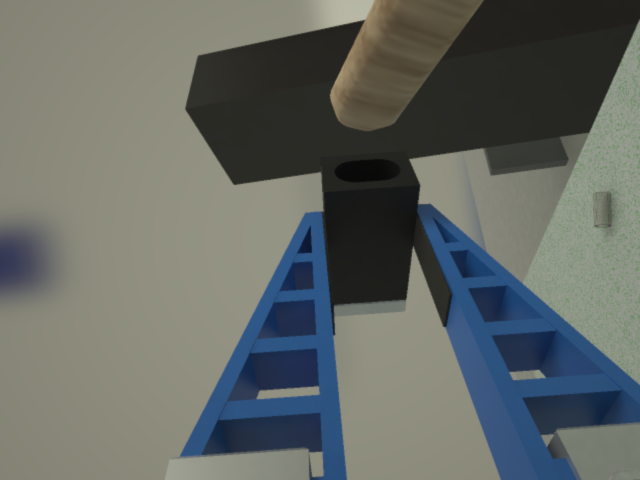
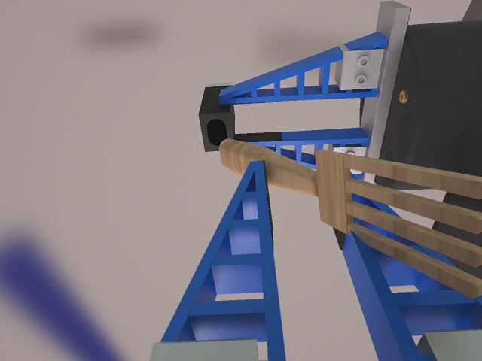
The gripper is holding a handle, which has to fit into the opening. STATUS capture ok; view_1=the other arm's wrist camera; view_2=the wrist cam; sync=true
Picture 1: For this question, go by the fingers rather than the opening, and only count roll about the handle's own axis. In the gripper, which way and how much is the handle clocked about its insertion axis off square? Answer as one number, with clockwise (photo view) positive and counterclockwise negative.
-5°
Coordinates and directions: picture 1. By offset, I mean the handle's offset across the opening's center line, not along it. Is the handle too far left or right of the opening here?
left
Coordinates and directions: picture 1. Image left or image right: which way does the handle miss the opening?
Image left
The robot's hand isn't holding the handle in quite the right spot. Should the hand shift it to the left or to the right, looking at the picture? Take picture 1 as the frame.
It should shift it to the right.
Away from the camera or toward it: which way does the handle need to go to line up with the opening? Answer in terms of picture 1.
away
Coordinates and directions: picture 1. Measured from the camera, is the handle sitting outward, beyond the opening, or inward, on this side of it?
Inward
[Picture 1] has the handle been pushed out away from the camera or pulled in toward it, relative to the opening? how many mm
pulled in toward the camera, 5 mm
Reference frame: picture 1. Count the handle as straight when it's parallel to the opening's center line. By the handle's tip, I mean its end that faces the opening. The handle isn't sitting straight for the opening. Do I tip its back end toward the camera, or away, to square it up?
Away
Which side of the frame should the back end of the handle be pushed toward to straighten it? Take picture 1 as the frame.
Left
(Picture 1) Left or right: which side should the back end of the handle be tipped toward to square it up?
Left
